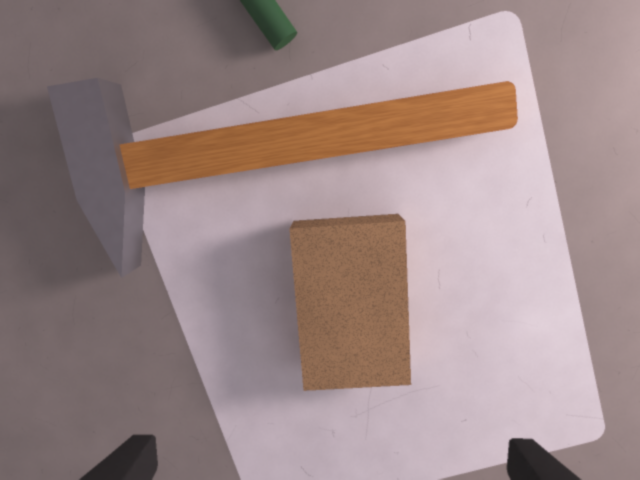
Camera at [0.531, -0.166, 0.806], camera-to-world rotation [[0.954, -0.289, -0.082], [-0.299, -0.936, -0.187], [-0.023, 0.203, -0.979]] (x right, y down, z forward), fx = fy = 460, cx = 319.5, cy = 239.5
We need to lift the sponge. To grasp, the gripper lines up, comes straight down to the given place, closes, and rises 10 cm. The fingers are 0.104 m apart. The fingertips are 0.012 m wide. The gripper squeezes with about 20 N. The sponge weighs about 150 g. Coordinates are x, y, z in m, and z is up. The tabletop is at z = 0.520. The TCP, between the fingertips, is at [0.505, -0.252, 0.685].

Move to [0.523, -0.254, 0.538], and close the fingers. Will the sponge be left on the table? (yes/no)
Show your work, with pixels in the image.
Open fingertips: [275, 289] and [447, 290]
Their height above the table: 0.018 m
Way in: clear.
The fingers overlap it by 0.011 m from their tips.
Width at the pads: 0.066 m
Once gripped, the pads press on it head-on.
Weight: about 150 g
Center of mass: [351, 301], 0.009 m horizontally from the middle of where it's gripped
The pads can hold that.
Answer: no

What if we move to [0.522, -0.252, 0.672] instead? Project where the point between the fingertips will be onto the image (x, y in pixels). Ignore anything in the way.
[382, 412]
